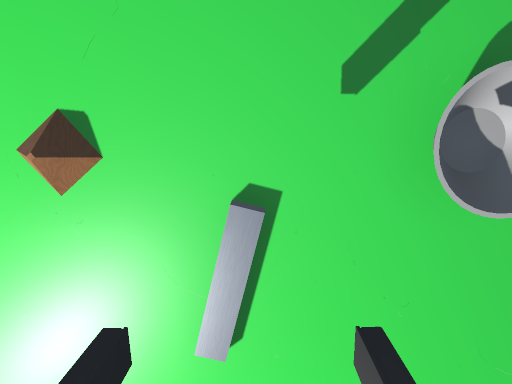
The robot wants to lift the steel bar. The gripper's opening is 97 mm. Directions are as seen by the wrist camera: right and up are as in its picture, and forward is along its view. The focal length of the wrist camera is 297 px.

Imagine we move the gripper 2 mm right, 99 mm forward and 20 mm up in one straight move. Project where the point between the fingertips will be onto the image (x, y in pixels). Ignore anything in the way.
[250, 252]

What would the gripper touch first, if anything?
Nothing

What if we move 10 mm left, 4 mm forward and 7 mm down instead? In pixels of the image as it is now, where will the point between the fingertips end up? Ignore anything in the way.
[219, 354]

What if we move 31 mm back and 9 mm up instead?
[236, 368]

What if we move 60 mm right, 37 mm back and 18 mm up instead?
[430, 348]

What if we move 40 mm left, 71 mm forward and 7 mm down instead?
[186, 300]
